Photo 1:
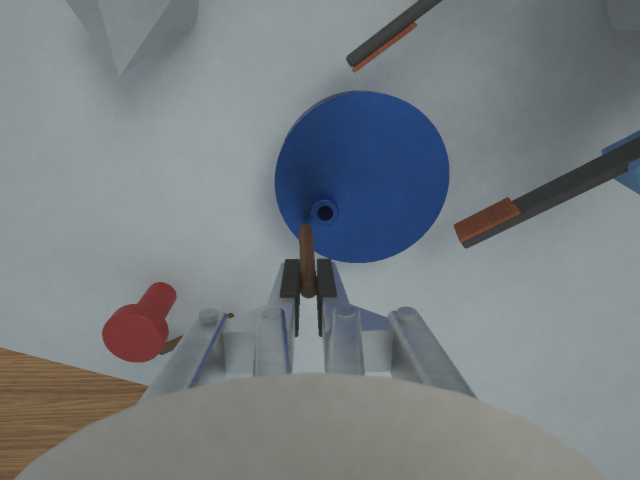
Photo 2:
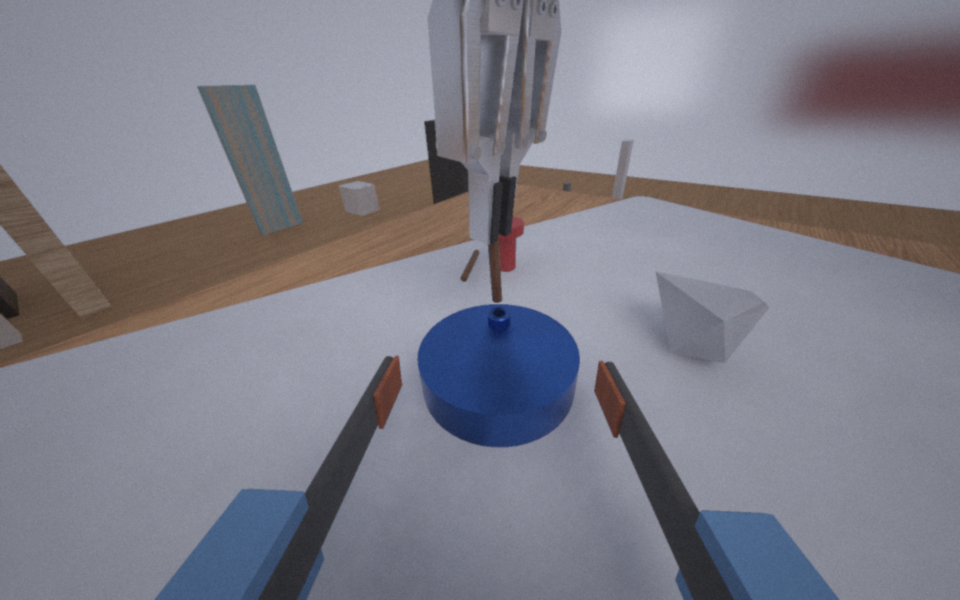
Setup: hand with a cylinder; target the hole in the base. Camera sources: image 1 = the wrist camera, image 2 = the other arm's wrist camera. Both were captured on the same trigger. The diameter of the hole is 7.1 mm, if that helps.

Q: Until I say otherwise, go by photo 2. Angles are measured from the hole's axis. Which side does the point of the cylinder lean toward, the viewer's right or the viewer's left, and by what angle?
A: The viewer's right, 2.8°
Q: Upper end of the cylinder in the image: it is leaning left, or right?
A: left
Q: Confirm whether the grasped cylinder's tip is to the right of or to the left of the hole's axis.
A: Left
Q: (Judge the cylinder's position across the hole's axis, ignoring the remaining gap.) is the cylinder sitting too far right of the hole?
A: no
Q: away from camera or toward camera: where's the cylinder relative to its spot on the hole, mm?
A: away from camera, 11 mm
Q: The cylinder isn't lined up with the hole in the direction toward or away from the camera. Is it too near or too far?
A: Too far
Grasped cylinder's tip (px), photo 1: [305, 229]
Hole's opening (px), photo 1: [325, 213]
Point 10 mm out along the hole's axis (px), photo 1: [326, 221]
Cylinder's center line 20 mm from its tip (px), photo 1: [306, 250]
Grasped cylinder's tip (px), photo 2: [497, 300]
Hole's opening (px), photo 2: [499, 313]
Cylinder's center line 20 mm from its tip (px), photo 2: [495, 268]
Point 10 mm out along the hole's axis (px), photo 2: [498, 297]
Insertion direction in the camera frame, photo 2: [0.04, 0.84, 0.54]
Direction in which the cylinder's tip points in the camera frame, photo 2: [0.09, 0.84, 0.54]
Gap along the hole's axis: 0 mm
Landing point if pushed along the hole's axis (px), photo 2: [497, 301]
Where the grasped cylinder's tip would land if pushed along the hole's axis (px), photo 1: [305, 229]
